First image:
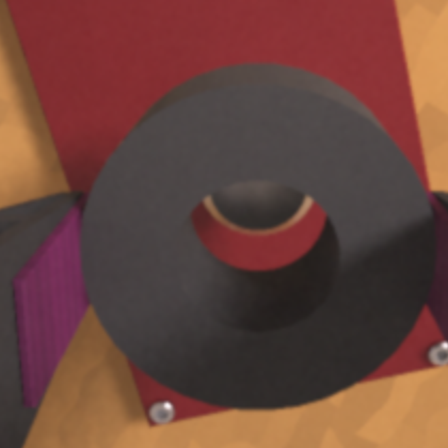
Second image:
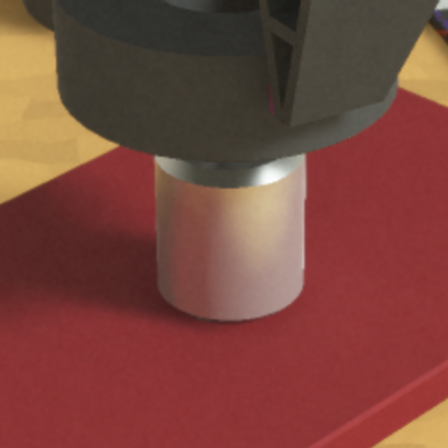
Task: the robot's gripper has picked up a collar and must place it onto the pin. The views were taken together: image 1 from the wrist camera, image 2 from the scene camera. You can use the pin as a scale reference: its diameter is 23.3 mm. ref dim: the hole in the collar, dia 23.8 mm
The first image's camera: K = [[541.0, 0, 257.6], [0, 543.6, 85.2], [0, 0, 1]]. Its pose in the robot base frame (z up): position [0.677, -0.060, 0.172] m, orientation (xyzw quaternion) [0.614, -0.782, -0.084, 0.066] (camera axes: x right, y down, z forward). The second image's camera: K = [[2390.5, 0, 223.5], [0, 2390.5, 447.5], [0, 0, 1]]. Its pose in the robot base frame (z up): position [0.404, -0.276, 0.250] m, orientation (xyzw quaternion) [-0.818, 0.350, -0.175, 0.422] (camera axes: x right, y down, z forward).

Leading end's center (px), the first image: [258, 208]
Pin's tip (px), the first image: [258, 184]
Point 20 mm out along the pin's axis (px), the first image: [258, 234]
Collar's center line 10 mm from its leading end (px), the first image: [258, 236]
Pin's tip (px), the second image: [229, 139]
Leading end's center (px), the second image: [227, 81]
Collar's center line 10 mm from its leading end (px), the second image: [227, 20]
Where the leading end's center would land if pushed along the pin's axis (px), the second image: [228, 139]
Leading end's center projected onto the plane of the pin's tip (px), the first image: [258, 185]
